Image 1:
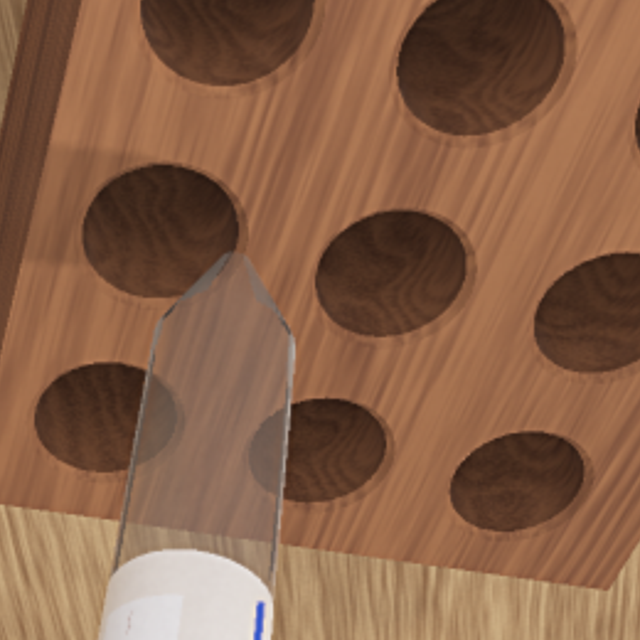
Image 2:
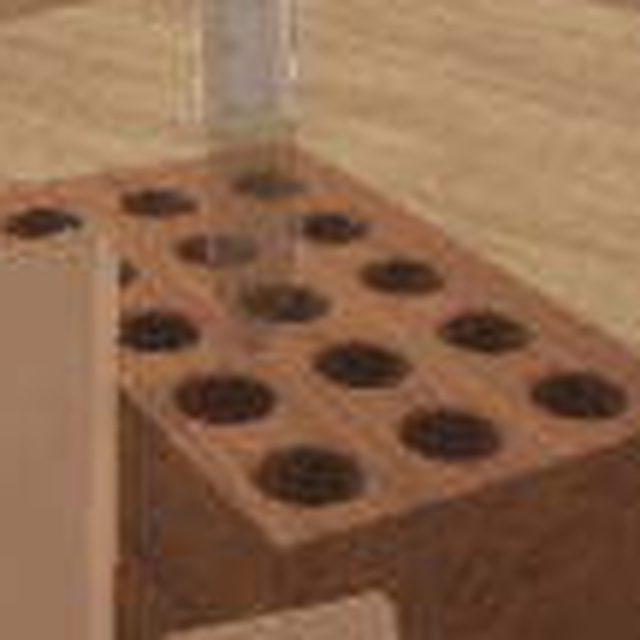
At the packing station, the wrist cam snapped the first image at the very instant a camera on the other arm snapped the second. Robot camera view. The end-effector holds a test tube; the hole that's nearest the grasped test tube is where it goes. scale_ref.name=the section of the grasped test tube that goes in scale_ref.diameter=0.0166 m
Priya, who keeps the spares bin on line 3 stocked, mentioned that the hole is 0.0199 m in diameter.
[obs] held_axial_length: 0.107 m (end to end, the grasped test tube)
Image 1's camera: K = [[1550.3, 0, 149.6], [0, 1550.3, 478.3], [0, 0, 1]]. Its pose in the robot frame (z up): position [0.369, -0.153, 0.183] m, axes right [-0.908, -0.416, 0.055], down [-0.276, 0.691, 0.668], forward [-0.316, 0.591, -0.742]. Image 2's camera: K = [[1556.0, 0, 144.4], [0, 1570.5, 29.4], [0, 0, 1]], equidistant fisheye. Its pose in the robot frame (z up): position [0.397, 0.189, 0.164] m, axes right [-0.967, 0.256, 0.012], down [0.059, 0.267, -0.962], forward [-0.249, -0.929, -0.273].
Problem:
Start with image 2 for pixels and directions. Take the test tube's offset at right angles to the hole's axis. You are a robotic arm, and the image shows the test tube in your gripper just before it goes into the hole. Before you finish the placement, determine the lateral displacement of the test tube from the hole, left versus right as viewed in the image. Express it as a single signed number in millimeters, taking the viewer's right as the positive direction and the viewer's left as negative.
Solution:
+5.7 mm
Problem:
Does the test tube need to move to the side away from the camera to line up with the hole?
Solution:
No
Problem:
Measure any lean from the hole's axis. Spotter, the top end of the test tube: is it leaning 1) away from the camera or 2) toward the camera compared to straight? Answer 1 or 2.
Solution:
2
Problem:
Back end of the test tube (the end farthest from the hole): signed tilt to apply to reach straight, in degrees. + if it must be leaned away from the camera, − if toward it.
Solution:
11°
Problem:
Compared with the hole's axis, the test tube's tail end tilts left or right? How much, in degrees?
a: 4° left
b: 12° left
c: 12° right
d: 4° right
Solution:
a
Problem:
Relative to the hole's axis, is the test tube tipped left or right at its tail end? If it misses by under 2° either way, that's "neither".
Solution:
Left
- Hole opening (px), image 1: (161, 238)
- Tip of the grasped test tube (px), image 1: (234, 265)
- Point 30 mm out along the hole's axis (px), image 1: (177, 387)
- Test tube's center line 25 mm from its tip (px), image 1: (215, 408)
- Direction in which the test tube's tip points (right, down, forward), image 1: [0.12, -0.73, 0.67]
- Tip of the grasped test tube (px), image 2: (256, 346)
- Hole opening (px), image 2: (224, 395)
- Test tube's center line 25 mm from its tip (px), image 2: (252, 238)
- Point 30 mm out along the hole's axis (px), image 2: (229, 251)
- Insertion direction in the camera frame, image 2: [-0.01, 0.96, 0.27]
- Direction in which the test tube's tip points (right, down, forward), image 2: [0.06, 0.89, 0.45]
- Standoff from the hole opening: 7.5 mm
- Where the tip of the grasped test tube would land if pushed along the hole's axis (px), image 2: (254, 380)
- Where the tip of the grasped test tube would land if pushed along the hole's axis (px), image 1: (229, 231)
